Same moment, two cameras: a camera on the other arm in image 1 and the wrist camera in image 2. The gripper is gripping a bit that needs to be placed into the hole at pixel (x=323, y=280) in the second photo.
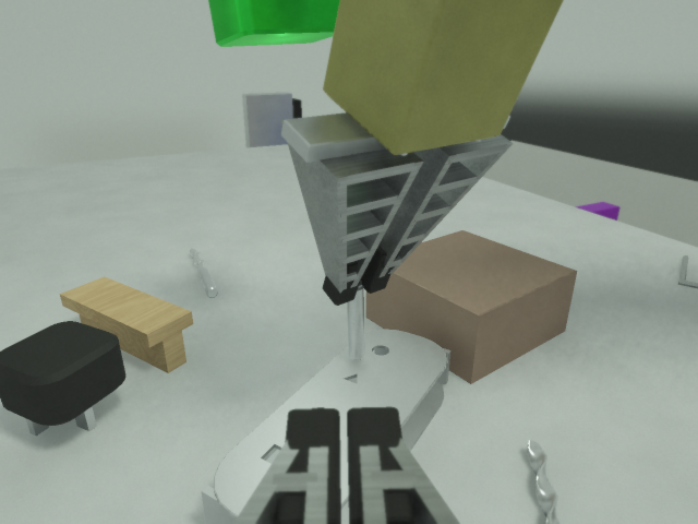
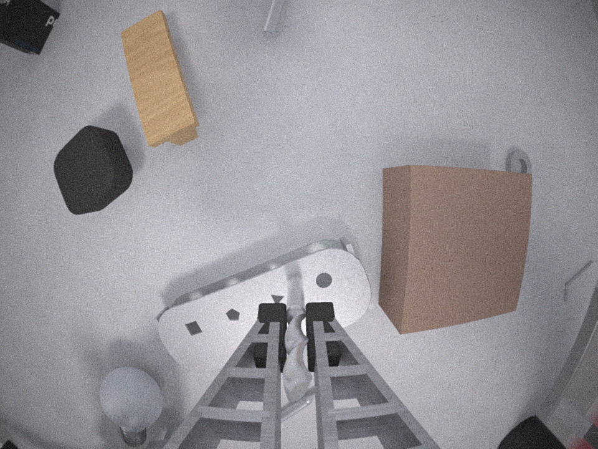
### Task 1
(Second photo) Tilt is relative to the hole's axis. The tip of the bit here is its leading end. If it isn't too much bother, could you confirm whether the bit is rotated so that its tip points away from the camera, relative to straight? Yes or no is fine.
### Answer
Yes
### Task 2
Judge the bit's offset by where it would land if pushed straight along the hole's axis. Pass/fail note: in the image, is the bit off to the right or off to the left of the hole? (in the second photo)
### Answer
Off to the left
